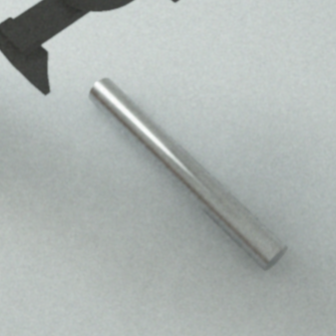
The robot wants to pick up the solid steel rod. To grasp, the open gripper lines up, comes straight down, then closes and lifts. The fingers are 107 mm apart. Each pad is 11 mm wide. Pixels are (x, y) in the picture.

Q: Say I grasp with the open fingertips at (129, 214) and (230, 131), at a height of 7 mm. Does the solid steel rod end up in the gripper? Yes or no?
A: Yes
